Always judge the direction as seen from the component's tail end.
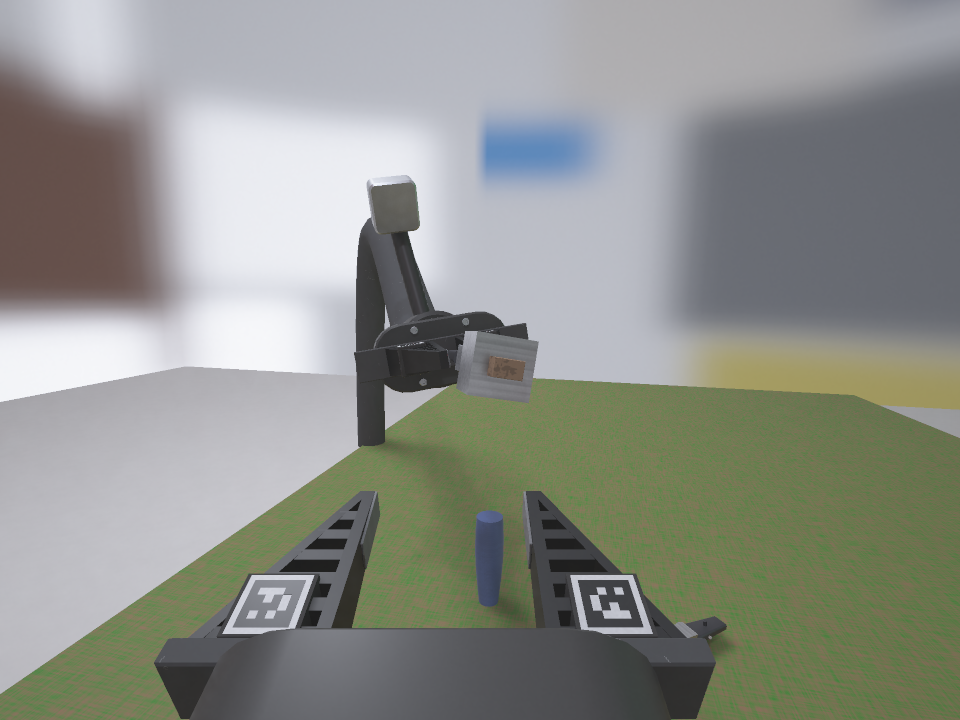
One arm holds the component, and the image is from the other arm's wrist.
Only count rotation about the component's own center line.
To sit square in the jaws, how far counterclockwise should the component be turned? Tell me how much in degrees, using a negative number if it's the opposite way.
-19
